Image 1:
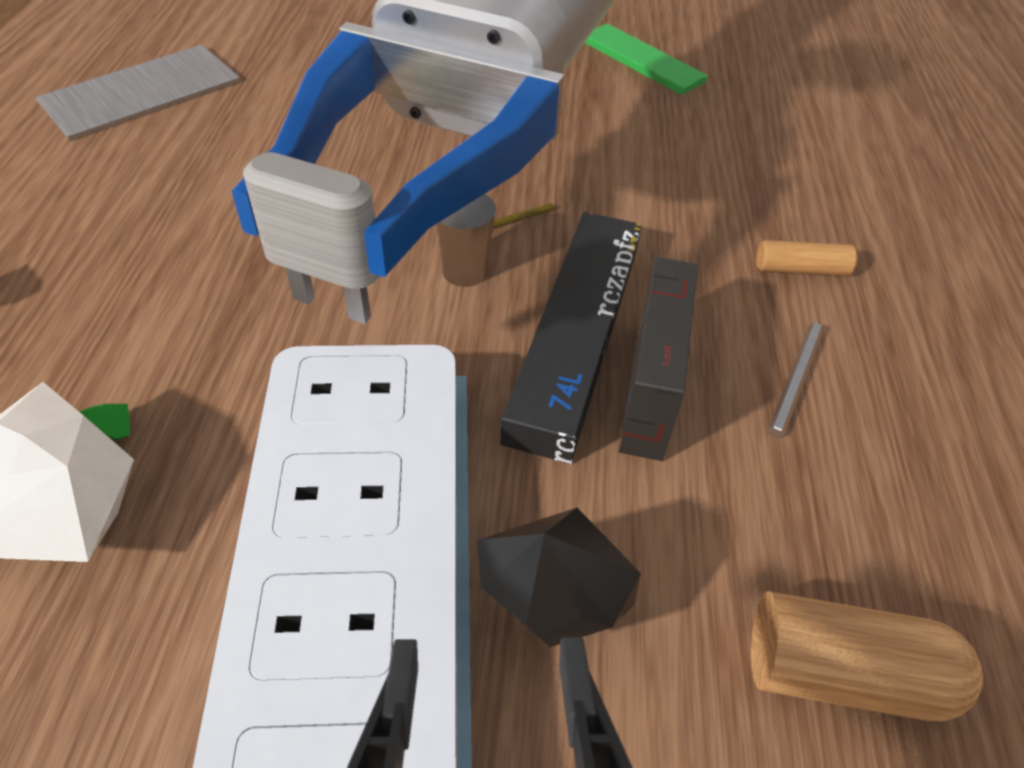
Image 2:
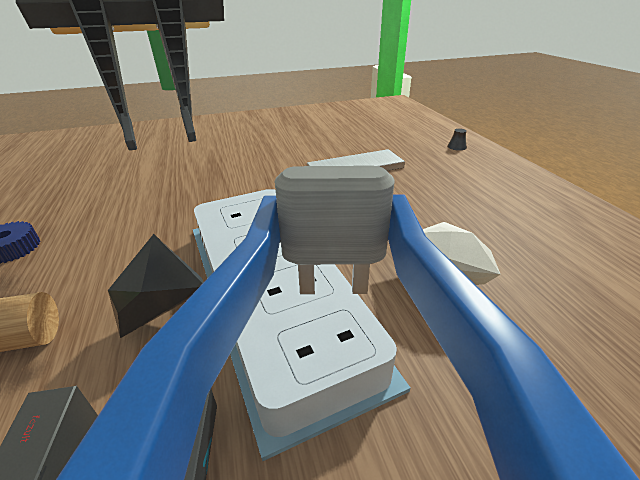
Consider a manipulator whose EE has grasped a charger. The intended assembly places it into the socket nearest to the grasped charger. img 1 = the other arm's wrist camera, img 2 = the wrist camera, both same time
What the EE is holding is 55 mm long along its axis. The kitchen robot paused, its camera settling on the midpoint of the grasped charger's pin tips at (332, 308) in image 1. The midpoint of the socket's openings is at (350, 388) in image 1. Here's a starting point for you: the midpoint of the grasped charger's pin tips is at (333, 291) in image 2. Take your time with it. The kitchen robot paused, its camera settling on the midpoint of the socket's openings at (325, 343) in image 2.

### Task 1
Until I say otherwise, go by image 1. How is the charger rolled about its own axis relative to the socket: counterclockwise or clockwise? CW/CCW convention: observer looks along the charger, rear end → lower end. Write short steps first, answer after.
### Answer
Across its lower end, its midline runs from (296, 296) to (368, 321)
Matched to the socket, that would run from (290, 309) to (373, 308)
So it's rolled about 25° clockwise
Answer: clockwise

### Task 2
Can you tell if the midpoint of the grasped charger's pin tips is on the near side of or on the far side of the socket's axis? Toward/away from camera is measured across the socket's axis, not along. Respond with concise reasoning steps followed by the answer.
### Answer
Image 1: lower end at (332, 308), socket at (350, 388)
Image 2: lower end at (333, 291), socket at (325, 343)
Let g be the gap along the axis, d the offset away from image 1's camera, and s the offset to the right in image 1
s ≈ -1.1 mm
In image 1 it looks 27.9 mm out along the axis: 0.65 g + 0.76 d = 27.9
In image 2 it looks 21.0 mm out along the axis: 0.62 g - 0.62 d - 0.48 s = 21.0
Solving: g = 37.6 mm, d = 4.6 mm
Answer: far side
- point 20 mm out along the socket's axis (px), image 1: (343, 352)
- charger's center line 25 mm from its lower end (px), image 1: (321, 252)
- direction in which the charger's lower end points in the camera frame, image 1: [-0.03, 0.64, 0.77]
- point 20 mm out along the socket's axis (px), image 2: (325, 315)
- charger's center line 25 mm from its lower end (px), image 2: (333, 244)
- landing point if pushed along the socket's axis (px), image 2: (333, 348)
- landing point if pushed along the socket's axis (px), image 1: (346, 379)

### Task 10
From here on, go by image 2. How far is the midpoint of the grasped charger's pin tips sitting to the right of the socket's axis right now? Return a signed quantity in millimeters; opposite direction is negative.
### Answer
3.7
